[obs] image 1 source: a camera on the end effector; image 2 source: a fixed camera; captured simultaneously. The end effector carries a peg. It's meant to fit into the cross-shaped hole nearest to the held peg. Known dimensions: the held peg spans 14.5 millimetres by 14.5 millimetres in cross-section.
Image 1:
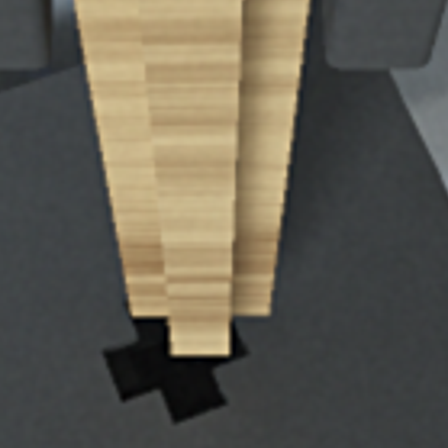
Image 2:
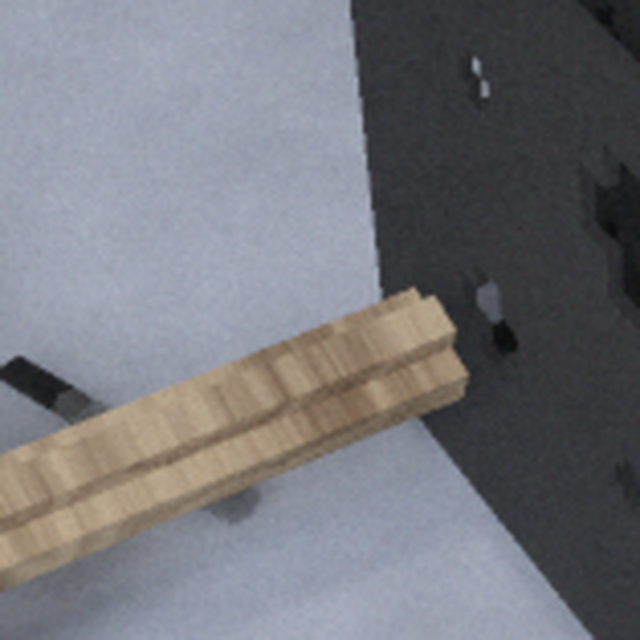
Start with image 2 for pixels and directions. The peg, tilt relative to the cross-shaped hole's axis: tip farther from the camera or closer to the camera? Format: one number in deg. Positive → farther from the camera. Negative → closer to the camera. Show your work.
If it were straight, the peg would be seen about 72° from end-on
It's seen about 70° from end-on
Its back end leans 72 - 70 = 2° closer to the camera, so its tip points farther from the camera
So: +2
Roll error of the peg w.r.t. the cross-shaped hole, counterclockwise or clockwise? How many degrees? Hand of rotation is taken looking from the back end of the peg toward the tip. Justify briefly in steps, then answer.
Across its tip, its midline runs from x=412, y=299 to x=465, y=385
Matched to the cross-shaped hole, that would run from x=412, y=313 to x=466, y=372
So it's rolled about 21° clockwise
So: 21 deg clockwise
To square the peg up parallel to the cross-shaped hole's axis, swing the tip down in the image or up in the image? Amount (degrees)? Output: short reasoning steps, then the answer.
Tip at x=438, y=342
50 mm back along its center line: x=92, y=485
If it were straight, that would be at x=85, y=475
The difference has a component of 12.1 px down in the image
At about 8.02 px/mm, that's 12.1 / 8.02 = 1.5 mm
Its back end leans asin(1.5 / 50) = 2° that way, so its tip points up in the image
So: 2 deg down
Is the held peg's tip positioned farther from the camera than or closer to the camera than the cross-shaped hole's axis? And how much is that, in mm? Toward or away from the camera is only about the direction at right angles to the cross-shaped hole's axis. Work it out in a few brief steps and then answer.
Image 2: tip at x=438, y=342, cross-shaped hole at x=489, y=321
Image 1: tip at x=200, y=288, cross-shaped hole at x=175, y=352
Let g be the gap along the axis, d the offset away from image 2's camera, and s the offset downward in image 2
s ≈ 0.2 mm
In image 2 it looks 7.2 mm out along the axis: 0.94 g + 0.33 d = 7.2
In image 1 it looks 6.9 mm out along the axis: 0.29 g + 0.88 d + 0.38 s = 6.9
Solving: g = 5.6 mm, d = 5.9 mm
So: 5.9 mm farther
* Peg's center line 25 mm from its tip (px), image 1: x=197, y=201
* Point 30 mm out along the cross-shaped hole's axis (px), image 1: x=180, y=256
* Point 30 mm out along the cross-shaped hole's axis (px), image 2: x=280, y=400
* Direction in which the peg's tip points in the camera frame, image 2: [0.86, -0.41, 0.30]
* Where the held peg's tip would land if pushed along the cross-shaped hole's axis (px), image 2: x=476, y=328
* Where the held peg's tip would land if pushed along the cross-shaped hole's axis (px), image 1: x=198, y=305
